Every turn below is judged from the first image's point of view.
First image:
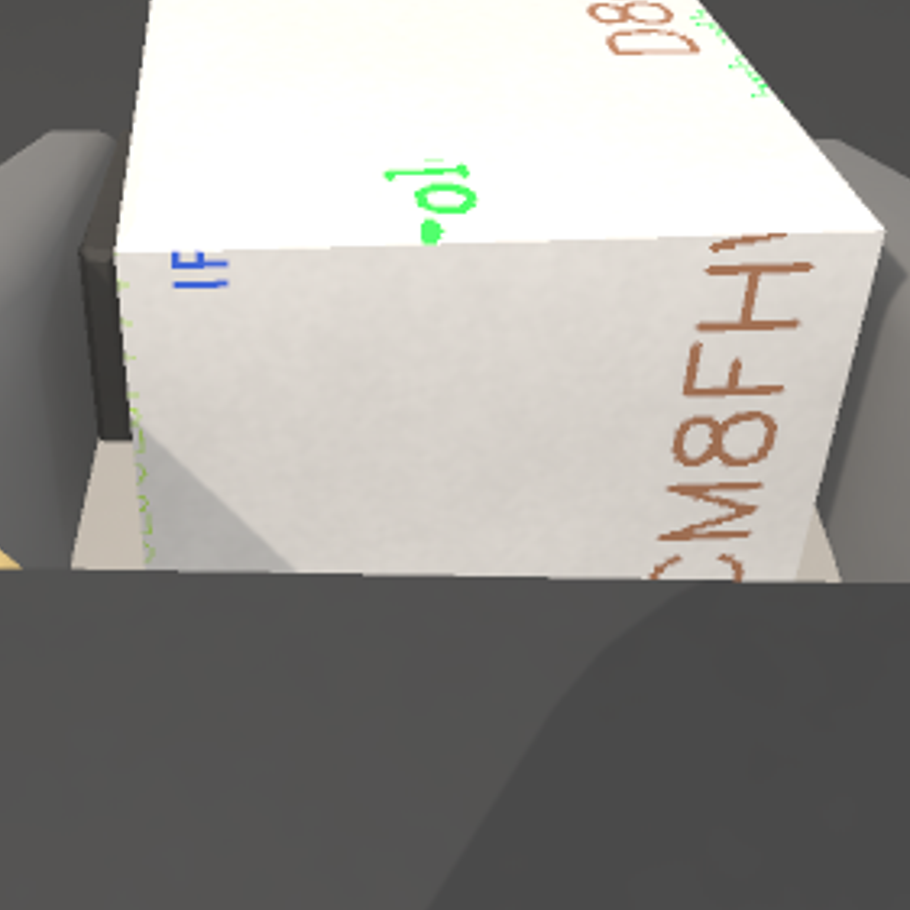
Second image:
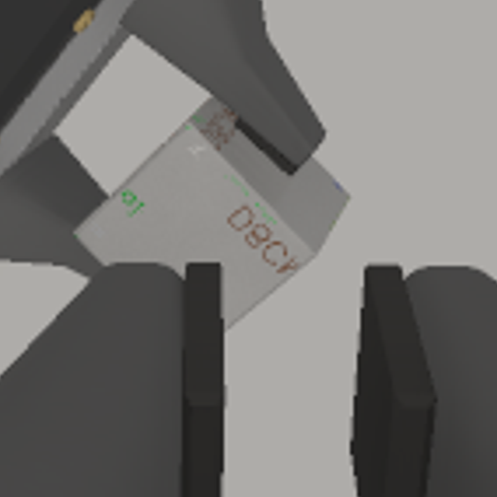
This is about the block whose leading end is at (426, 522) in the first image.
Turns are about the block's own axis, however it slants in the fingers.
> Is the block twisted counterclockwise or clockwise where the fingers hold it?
Counterclockwise
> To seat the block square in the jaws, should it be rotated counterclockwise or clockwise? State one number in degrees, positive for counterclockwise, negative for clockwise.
-5
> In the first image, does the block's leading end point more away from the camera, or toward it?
Away
